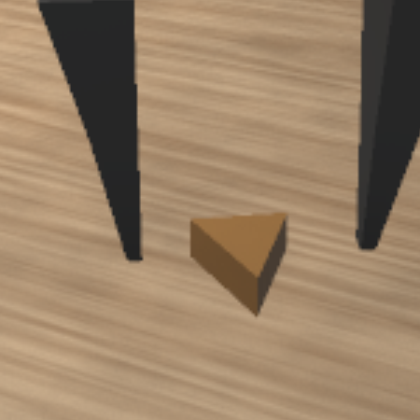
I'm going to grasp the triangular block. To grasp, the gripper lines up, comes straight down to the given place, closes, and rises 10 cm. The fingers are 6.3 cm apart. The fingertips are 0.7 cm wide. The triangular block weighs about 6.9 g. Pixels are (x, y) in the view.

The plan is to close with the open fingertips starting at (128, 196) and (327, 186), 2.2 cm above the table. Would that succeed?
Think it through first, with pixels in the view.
Way in: clear.
Between the pads: nothing. They close 0.8 cm short of it.
Answer: No.
